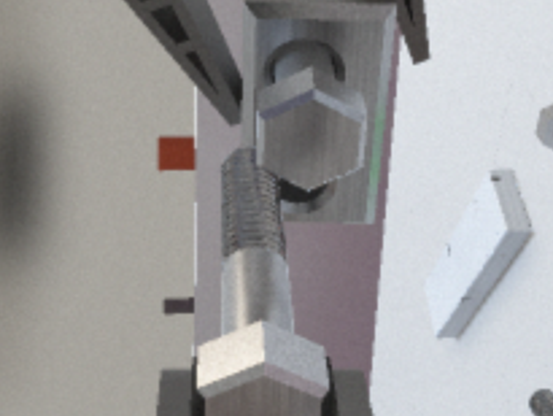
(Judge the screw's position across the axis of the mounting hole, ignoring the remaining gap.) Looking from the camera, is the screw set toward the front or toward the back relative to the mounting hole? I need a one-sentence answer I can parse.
It is set toward the front.

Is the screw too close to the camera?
Yes.

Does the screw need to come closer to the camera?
No.

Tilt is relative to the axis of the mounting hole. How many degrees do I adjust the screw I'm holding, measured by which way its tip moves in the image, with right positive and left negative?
2°

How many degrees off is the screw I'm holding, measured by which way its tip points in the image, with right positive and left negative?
-2°

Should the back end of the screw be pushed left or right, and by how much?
Left, 2°

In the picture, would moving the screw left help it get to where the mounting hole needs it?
No

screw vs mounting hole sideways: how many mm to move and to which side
10.1 mm, right

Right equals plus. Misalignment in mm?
-10.1 mm
